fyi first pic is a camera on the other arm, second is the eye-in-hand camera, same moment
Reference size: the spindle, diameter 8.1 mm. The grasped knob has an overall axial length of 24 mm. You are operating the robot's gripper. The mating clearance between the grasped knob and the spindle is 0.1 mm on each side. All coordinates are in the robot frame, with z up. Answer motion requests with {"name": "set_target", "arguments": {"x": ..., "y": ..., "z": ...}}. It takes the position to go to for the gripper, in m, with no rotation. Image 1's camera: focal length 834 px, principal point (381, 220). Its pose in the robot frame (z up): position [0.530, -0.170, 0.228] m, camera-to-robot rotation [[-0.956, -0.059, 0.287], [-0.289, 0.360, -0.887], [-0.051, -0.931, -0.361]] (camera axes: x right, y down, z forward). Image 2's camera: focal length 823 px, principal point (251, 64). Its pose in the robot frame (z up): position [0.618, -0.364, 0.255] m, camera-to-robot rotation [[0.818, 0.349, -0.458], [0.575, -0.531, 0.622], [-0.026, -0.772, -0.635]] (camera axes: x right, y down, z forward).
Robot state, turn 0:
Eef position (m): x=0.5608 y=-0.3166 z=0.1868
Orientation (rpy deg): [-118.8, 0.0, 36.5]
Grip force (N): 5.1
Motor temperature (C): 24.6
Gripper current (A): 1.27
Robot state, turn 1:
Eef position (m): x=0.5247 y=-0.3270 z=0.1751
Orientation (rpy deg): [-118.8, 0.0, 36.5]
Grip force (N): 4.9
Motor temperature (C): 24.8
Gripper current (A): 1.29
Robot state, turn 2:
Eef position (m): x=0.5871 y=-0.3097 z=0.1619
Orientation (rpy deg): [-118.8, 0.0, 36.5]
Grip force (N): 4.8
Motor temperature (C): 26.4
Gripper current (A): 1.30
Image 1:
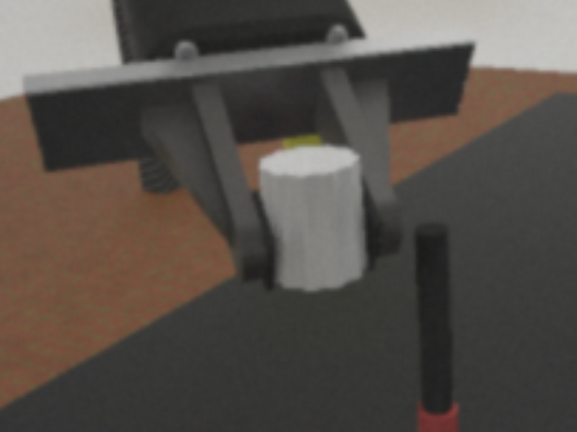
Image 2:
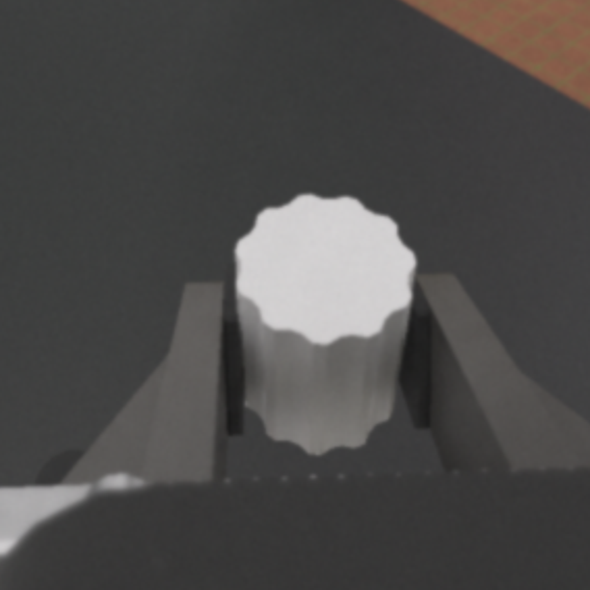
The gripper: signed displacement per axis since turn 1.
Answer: x=0.0624 y=0.0173 z=-0.0132
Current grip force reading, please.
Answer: 4.8 N
